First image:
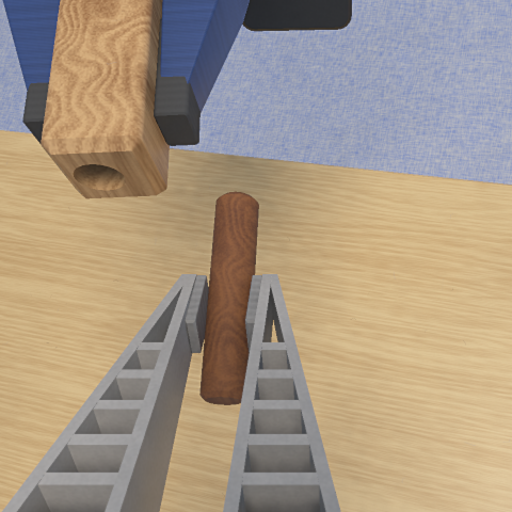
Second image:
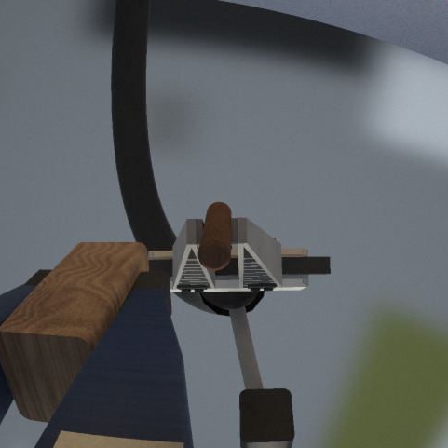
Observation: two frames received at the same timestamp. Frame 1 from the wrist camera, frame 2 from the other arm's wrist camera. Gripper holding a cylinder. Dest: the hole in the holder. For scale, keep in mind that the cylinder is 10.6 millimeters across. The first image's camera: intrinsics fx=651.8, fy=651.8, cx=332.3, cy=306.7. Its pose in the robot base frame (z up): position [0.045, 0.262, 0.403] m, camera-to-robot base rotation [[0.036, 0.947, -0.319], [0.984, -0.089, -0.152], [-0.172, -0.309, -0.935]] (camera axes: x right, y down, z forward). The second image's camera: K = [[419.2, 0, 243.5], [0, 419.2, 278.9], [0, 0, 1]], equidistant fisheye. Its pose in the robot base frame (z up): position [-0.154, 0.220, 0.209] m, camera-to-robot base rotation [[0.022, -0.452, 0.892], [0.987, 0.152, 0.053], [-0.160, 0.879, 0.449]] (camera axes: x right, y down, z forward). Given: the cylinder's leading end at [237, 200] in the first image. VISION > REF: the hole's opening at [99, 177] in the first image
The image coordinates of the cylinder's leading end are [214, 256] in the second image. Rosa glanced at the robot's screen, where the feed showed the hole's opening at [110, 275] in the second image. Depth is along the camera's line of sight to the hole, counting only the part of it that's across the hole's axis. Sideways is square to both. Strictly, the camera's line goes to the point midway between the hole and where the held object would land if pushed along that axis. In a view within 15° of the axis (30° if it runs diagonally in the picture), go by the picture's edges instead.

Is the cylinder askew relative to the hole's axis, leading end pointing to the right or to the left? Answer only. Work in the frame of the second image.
Right
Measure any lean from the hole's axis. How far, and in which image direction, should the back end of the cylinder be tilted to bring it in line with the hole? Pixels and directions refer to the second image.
2° to the right
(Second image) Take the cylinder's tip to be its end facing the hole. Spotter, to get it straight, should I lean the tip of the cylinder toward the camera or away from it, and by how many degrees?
Away from the camera, 2°
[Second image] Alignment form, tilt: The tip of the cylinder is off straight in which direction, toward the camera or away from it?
The tip is off straight by 2° toward the camera.
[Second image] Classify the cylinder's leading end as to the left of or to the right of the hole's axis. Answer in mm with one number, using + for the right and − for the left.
27.4
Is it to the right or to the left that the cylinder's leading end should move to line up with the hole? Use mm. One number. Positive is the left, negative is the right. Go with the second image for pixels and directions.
27.4
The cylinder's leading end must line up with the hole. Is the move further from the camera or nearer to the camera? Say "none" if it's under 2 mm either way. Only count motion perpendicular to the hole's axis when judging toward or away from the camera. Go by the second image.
Further
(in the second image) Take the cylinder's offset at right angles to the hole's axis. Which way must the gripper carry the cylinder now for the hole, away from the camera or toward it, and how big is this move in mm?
Away from the camera, 19.5 mm.
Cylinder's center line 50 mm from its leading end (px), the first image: [223, 398]
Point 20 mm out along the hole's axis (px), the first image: [92, 252]
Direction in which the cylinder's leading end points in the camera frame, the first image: [0.01, -0.94, 0.35]
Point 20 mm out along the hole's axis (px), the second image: [127, 251]
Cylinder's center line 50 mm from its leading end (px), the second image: [219, 213]
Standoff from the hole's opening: 5.2 mm
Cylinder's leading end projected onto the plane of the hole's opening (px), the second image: [212, 263]
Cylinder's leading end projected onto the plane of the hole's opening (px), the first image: [238, 181]
